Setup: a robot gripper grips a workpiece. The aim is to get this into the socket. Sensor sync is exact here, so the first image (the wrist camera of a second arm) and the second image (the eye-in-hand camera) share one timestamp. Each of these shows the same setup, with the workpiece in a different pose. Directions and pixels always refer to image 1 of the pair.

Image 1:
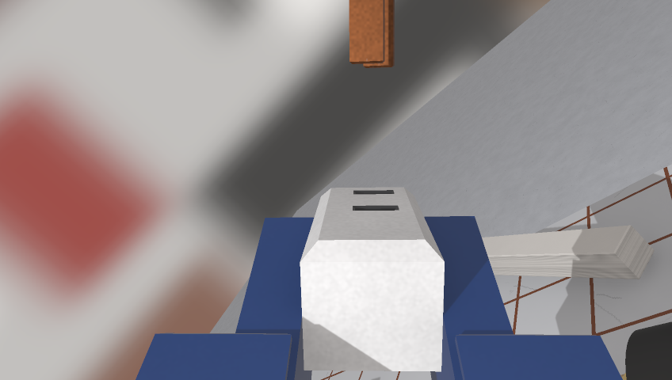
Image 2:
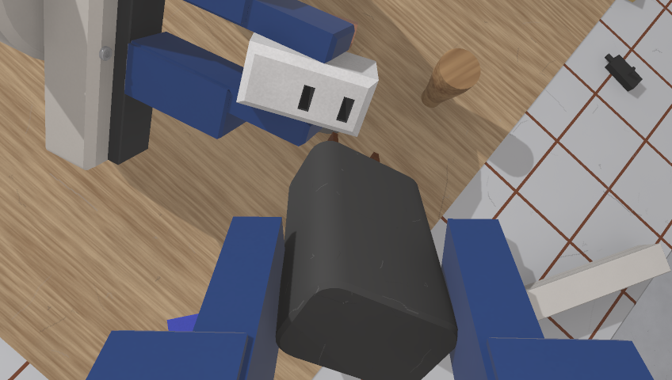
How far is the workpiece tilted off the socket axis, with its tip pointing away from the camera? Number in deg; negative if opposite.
-2.6

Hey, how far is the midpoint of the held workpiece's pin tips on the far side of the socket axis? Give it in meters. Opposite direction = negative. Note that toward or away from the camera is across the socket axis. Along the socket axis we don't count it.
0.0078

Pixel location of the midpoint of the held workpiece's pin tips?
(373, 65)

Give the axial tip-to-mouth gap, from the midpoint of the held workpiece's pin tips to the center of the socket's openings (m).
0.0254

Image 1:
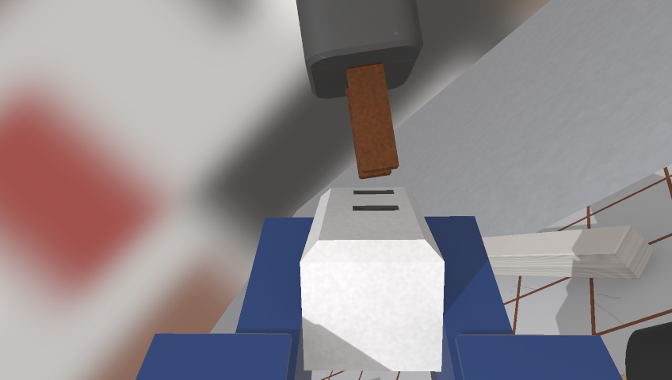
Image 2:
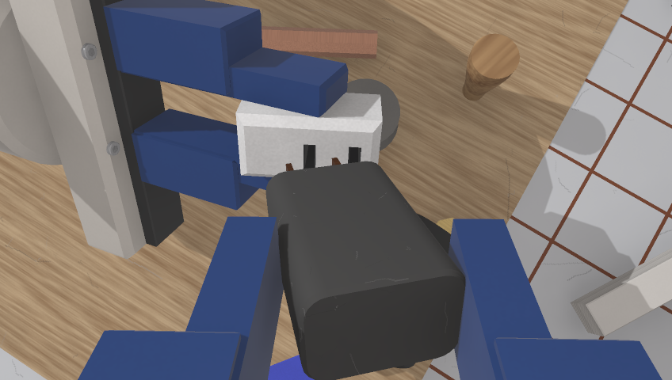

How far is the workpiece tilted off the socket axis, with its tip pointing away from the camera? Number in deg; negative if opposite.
-15.4

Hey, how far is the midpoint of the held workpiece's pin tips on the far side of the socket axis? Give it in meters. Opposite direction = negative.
-0.0052

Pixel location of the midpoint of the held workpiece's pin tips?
(377, 174)

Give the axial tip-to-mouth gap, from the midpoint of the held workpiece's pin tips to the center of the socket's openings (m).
0.0060

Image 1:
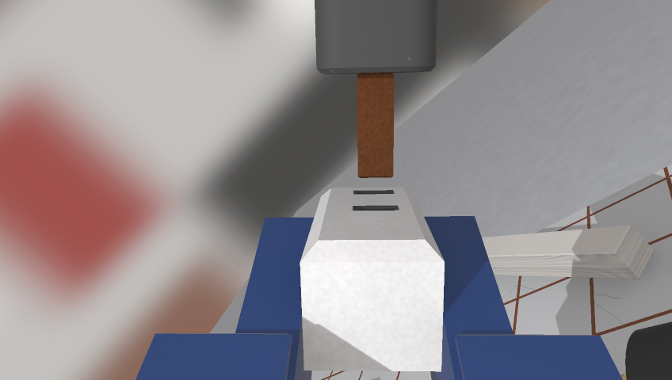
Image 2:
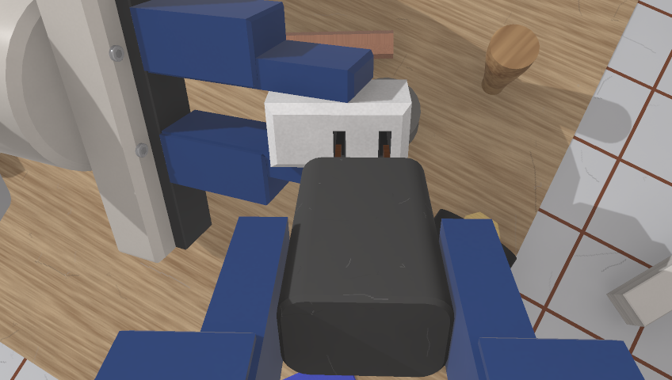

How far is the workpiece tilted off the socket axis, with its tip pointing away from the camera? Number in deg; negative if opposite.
0.0

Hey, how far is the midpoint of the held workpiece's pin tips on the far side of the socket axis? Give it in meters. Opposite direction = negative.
0.0000

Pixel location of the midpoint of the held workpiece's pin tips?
(374, 170)

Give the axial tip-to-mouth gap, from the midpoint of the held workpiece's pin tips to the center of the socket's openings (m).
0.0057

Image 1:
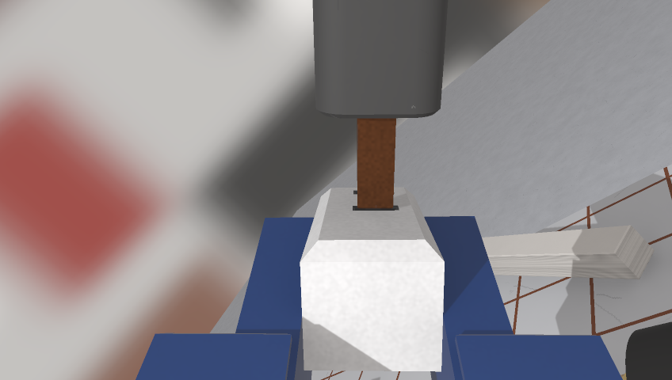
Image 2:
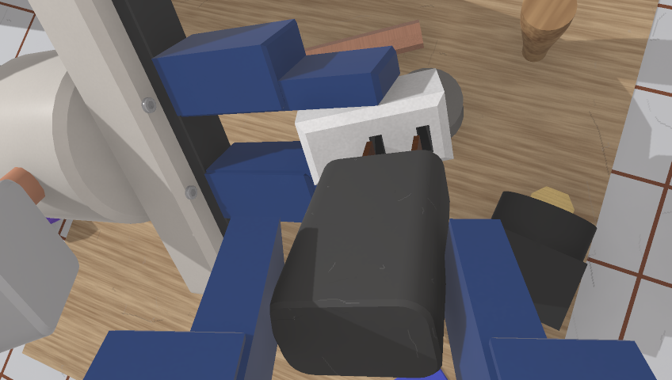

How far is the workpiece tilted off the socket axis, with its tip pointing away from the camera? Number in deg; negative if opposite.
10.3

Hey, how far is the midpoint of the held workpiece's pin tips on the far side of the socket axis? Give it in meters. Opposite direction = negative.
-0.0018

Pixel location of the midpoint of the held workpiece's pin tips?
(373, 193)

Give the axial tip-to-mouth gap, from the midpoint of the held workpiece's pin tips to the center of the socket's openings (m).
0.0016

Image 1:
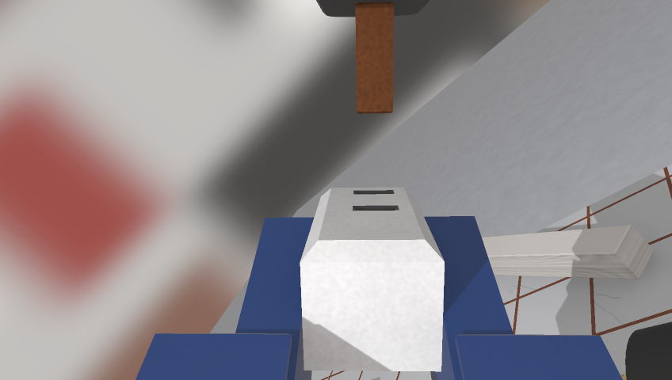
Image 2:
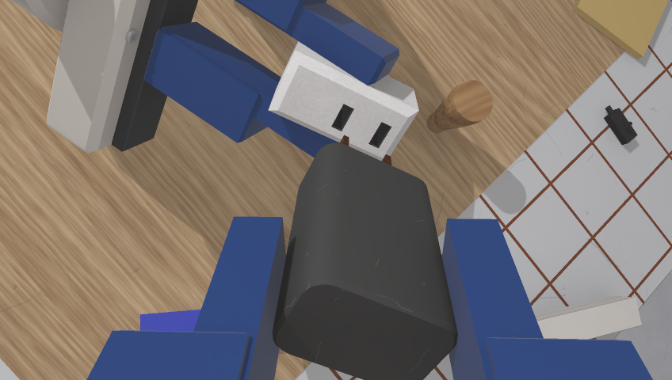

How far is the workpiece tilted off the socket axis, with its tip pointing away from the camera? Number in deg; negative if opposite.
0.0

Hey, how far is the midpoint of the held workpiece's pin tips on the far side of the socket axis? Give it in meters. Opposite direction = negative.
0.0001

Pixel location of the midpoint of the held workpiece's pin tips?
(373, 110)

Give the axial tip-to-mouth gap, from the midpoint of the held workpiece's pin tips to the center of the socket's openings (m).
0.0170
